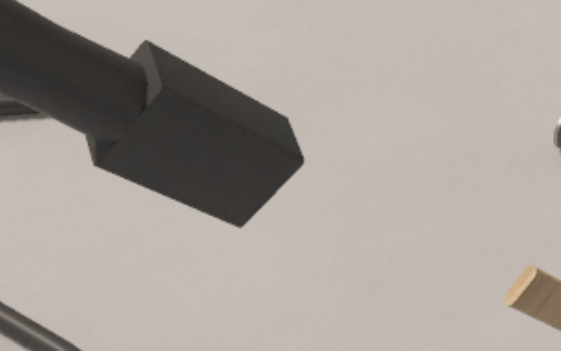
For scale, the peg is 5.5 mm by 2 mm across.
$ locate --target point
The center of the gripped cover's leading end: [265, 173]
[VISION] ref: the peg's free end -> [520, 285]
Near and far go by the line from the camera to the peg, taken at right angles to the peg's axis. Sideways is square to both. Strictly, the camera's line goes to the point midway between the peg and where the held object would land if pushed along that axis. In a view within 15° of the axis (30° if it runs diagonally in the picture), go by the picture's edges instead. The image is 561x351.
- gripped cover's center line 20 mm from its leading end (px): [81, 84]
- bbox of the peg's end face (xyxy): [504, 265, 536, 305]
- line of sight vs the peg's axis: 47.0 degrees
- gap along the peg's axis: 29.2 mm
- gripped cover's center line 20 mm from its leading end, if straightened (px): [73, 79]
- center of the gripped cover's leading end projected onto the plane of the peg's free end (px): [468, 273]
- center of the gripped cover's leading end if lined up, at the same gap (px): [316, 182]
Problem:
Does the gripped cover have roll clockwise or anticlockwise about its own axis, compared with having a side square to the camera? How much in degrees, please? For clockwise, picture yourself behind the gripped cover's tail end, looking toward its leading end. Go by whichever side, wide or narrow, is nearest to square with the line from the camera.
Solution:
clockwise, 30.2 degrees
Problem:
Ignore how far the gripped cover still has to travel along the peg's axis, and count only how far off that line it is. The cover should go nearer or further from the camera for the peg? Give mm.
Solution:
Nearer, 9.0 mm.
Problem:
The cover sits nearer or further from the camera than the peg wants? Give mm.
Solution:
Further, 9.0 mm.
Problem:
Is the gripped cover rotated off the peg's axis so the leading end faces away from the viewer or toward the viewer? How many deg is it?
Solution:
away, 5.3 degrees
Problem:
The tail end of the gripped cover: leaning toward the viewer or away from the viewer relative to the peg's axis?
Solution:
toward
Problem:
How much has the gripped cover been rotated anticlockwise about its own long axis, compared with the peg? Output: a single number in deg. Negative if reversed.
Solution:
-11.3
